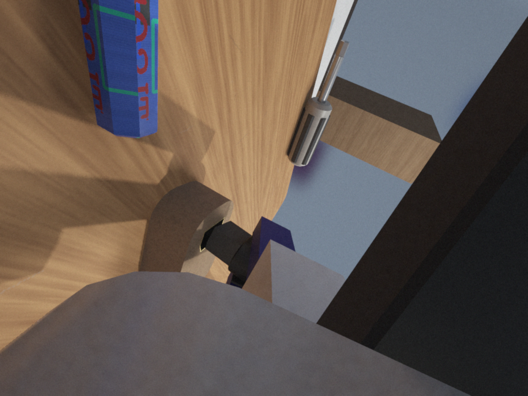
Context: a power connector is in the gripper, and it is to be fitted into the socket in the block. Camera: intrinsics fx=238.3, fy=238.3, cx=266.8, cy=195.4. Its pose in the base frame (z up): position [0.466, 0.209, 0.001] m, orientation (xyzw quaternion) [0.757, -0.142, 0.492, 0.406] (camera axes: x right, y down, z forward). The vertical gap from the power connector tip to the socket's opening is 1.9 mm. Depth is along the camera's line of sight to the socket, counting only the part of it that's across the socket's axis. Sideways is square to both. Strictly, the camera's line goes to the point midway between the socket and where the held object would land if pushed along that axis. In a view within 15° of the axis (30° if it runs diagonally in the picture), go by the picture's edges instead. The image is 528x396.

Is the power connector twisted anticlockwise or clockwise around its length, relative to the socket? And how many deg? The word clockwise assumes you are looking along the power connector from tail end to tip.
clockwise, 14 deg
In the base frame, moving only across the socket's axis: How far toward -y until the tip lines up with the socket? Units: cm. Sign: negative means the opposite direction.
0.08
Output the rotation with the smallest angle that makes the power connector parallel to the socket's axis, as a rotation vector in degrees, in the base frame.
[-2, 3, 0]
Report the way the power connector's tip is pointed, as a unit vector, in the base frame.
[0.06, 0.04, -1.00]
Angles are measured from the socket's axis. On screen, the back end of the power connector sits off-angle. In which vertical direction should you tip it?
Up
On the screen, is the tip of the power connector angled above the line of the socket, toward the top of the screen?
Yes
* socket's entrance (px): (211, 235)
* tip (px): (216, 234)
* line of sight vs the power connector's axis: 74 deg
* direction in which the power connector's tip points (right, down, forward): [-0.82, -0.53, 0.19]
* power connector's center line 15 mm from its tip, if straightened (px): (246, 252)
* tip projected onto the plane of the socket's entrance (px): (213, 232)
